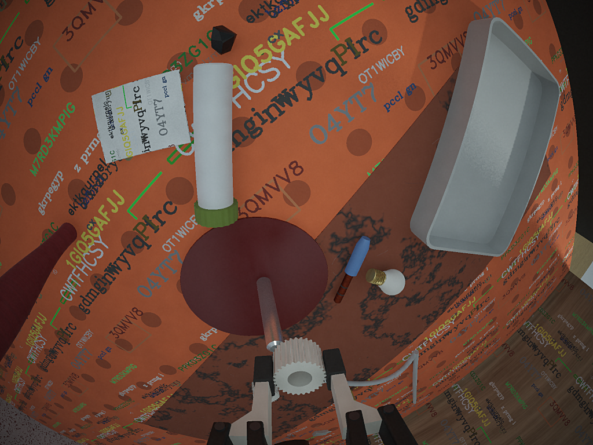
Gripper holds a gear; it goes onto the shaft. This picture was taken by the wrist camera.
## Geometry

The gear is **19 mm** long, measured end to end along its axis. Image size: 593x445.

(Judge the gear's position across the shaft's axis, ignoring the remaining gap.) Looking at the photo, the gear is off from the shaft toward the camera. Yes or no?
No
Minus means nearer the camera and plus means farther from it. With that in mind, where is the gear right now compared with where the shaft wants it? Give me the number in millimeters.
+6.2 mm
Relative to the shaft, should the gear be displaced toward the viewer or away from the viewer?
Toward the viewer
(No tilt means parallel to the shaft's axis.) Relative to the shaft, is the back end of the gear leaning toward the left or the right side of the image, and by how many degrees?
Toward the left side, 7 degrees
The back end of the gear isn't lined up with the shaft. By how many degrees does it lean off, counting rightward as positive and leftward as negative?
-7°
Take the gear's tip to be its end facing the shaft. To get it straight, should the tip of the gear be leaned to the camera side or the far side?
Lean it 11° to the camera side.
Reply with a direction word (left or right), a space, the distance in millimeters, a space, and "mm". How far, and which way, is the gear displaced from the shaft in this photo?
right 10.7 mm
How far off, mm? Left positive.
-10.7 mm
